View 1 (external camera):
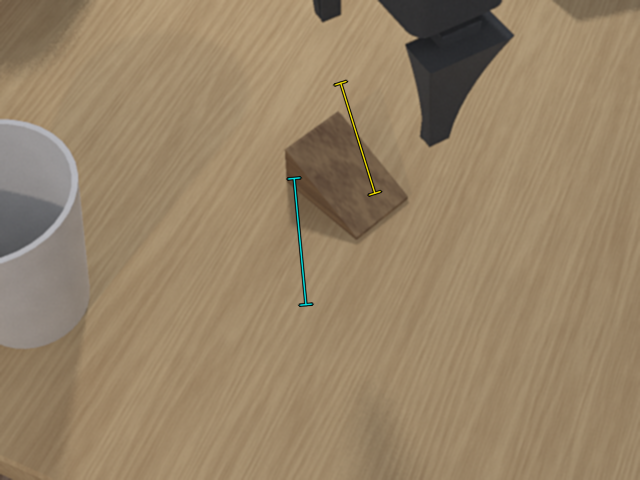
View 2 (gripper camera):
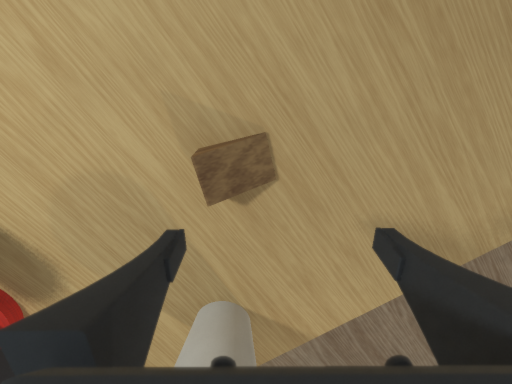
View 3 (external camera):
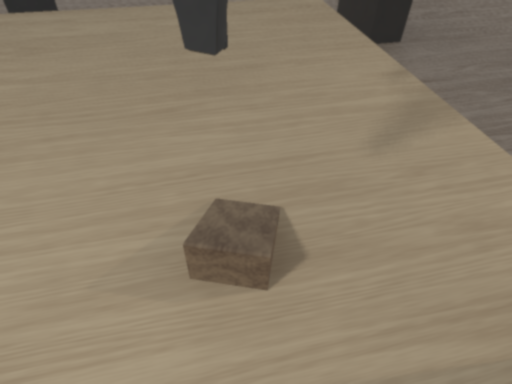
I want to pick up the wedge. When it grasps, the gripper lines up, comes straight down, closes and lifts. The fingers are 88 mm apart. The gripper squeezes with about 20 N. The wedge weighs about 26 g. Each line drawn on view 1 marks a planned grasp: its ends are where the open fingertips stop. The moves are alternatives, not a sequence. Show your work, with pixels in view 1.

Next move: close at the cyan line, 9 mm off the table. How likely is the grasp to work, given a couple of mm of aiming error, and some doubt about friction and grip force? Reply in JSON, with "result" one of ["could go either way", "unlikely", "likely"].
Open fingertips: [294, 178] and [305, 304]
Way in: a finger hits the wedge at [287, 151].
Answer: {"result": "unlikely"}

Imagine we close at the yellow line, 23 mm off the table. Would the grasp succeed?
Open fingertips: [340, 83] and [374, 193]
Way in: clear.
The fingers overlap it by 5 mm from their tips.
They meet a corner or a slope.
That's too steep for friction to hold.
Answer: No
